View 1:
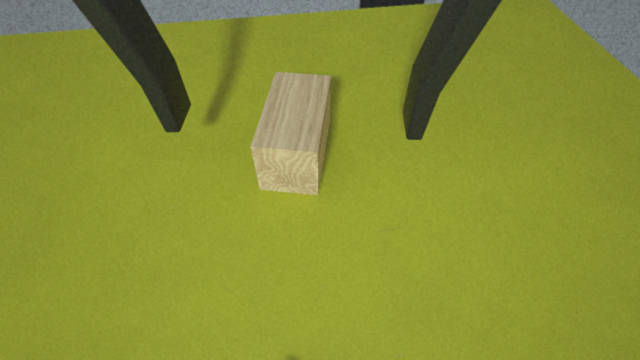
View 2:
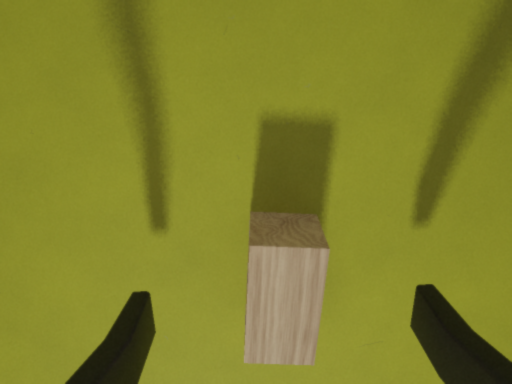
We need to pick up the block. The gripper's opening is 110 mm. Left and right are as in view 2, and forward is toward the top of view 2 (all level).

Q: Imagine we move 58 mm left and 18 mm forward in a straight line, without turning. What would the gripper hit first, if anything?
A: The block
